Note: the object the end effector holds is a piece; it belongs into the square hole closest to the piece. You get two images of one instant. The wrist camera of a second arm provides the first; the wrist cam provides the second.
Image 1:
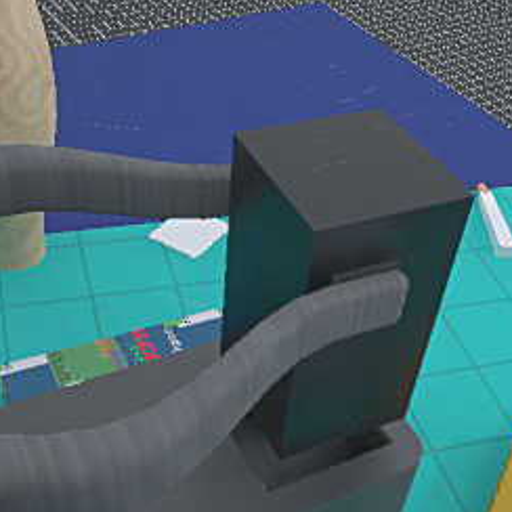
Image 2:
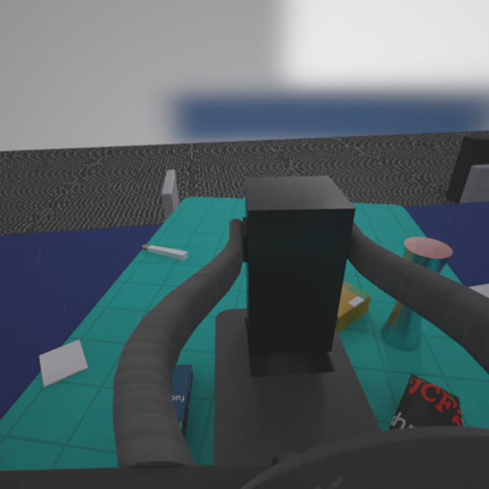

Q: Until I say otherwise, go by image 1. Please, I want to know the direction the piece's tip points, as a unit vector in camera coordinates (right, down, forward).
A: [-0.09, 0.70, 0.71]
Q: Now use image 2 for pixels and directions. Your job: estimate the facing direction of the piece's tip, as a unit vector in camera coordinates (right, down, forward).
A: [0.01, 0.88, 0.48]
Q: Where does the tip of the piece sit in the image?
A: [284, 323]
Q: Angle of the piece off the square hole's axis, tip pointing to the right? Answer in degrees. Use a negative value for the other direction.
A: 0
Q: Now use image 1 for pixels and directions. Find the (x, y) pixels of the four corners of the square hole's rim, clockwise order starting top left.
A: [205, 389], [319, 351], [389, 441], [268, 489]
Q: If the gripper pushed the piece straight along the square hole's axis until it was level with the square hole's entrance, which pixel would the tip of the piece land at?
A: [306, 410]
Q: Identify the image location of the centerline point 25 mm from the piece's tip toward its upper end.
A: [321, 325]
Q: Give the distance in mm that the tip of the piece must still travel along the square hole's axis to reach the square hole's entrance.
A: 10 mm
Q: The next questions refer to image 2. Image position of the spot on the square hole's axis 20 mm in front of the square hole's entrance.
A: [287, 313]
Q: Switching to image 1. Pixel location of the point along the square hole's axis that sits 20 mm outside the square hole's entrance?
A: [304, 368]
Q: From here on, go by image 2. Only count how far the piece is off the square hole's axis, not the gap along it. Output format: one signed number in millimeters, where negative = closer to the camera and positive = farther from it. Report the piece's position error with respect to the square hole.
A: 4
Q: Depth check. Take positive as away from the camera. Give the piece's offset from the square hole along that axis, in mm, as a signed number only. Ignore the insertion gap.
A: +4
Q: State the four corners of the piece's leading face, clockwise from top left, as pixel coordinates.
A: [246, 300], [313, 299], [331, 351], [248, 353]
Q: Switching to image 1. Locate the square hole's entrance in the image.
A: [296, 415]
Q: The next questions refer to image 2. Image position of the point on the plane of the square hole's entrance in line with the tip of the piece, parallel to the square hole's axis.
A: [283, 337]
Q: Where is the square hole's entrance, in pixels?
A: [285, 341]
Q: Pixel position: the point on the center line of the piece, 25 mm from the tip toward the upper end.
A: [287, 285]
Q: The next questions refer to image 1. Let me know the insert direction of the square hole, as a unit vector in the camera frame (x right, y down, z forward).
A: [-0.09, 0.70, 0.71]
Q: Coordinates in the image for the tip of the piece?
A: [310, 388]
